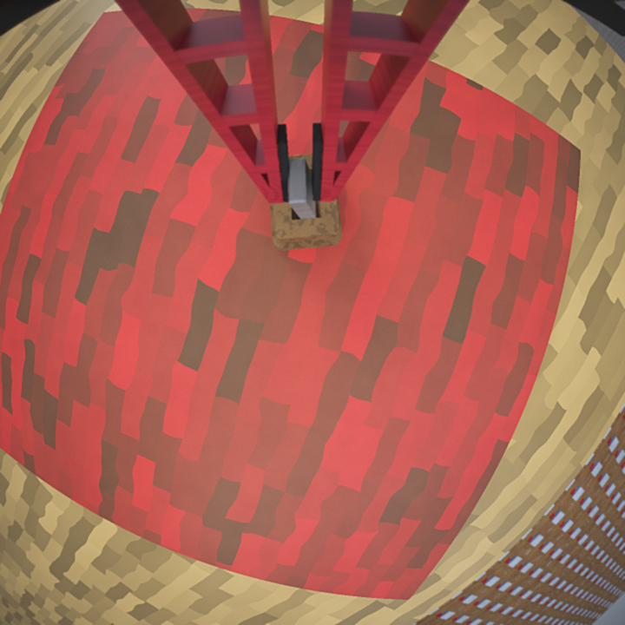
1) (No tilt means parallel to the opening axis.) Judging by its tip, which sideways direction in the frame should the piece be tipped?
Left
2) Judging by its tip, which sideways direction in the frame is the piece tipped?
Right
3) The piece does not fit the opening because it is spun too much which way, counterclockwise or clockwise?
clockwise
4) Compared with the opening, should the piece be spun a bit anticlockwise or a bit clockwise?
anticlockwise
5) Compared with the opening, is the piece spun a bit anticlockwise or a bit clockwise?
clockwise
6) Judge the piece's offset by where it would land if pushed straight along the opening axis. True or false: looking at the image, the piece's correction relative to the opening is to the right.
False
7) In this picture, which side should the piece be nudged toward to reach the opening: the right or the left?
It should be nudged toward the left.
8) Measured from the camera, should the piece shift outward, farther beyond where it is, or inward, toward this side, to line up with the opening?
Outward
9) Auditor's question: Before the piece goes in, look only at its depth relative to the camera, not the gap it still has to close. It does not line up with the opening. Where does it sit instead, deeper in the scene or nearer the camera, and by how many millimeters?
Nearer the camera, 3.9 mm
